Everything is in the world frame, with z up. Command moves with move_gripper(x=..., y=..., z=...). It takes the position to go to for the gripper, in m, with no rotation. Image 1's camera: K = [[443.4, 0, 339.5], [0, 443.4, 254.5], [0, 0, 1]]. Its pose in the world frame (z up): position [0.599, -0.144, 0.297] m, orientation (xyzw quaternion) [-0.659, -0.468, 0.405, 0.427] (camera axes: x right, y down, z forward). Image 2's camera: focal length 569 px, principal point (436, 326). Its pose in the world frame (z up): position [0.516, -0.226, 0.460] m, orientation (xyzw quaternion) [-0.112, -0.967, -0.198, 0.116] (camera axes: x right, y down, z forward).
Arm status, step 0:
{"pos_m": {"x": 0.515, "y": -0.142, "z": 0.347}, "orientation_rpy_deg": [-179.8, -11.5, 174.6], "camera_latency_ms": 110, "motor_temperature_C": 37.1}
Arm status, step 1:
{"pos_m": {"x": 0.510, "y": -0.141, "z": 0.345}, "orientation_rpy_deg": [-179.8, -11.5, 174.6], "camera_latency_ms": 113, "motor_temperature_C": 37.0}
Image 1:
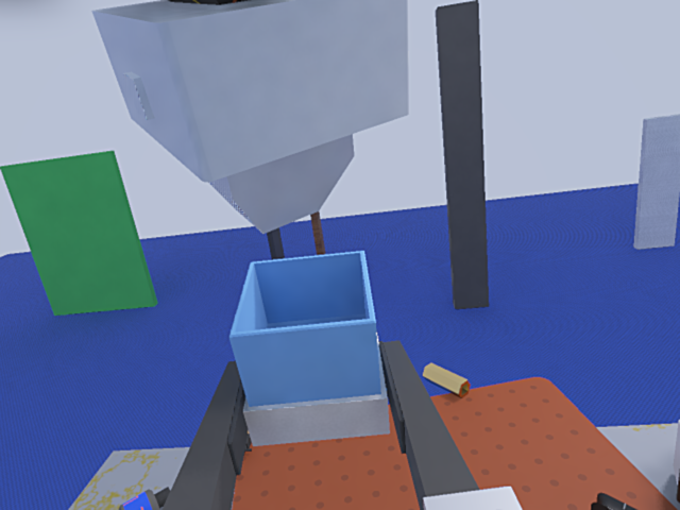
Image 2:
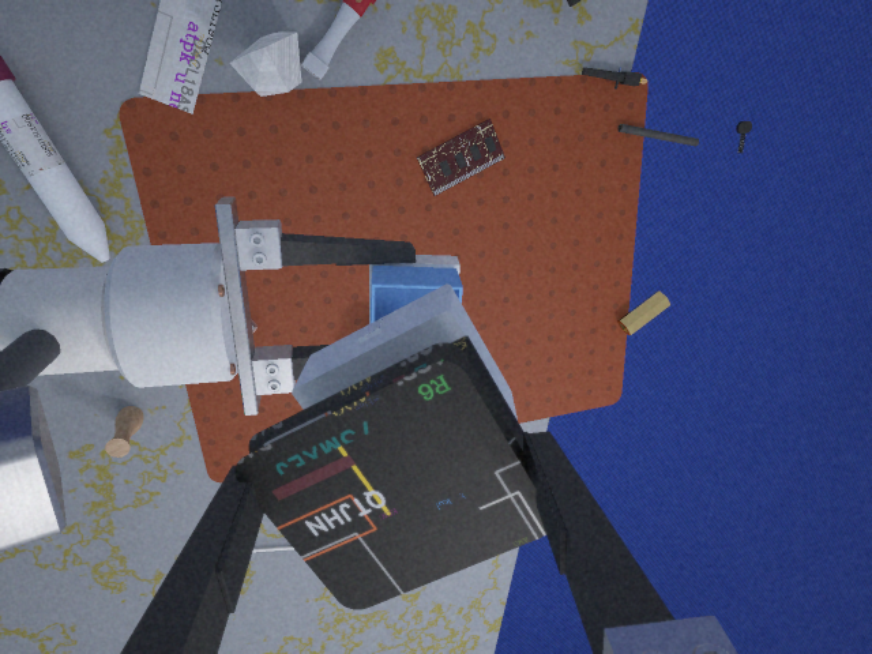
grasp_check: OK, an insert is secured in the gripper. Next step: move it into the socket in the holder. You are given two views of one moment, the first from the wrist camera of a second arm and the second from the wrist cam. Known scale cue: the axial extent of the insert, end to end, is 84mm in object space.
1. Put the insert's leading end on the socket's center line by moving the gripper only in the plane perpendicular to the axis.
move_gripper(x=0.510, y=-0.137, z=0.345)
